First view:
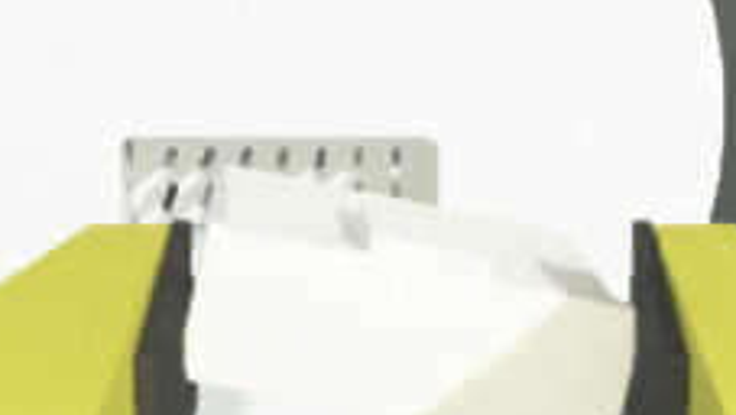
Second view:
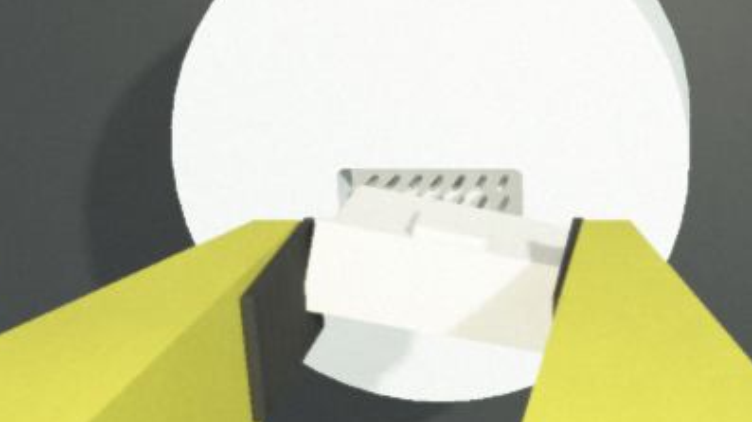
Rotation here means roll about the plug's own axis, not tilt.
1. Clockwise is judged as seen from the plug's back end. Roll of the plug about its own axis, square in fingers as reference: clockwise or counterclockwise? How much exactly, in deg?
13 degrees clockwise
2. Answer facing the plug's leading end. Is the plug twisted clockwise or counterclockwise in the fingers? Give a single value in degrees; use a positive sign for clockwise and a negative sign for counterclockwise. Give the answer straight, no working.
-13
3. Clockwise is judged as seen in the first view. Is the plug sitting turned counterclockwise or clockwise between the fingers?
Clockwise
